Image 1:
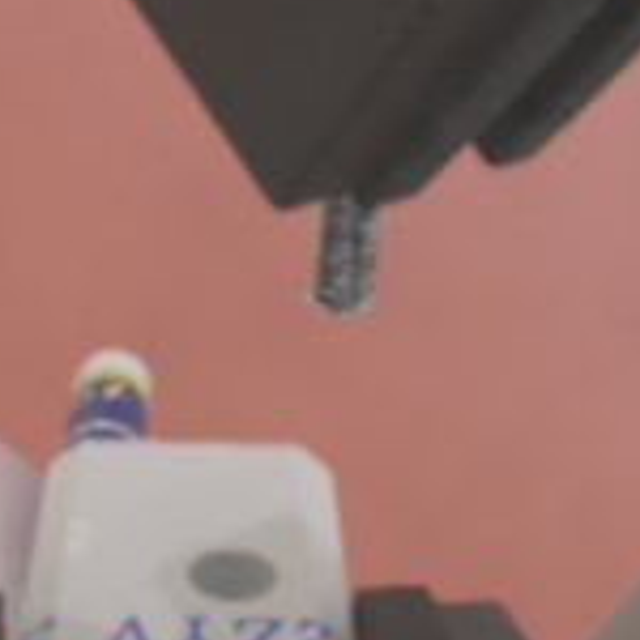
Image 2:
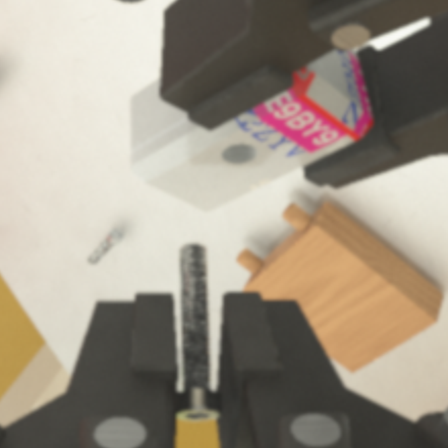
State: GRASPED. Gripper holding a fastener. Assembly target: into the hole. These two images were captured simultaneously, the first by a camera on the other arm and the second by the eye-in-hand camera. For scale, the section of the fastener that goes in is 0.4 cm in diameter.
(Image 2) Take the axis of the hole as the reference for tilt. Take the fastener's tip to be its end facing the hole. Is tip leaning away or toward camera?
away
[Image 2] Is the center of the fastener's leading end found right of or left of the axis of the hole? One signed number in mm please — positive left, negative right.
8
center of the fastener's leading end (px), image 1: (339, 301)
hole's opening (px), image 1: (232, 574)
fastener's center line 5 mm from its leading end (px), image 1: (348, 224)
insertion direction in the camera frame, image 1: [0.01, 0.91, 0.42]
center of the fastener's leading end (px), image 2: (192, 248)
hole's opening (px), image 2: (239, 154)
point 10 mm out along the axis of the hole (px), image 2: (245, 211)
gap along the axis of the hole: 16 mm
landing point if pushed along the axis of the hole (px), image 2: (187, 154)
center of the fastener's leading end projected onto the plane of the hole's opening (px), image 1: (320, 527)
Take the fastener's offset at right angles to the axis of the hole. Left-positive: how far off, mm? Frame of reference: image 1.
-5 mm
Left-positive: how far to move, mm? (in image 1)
5 mm
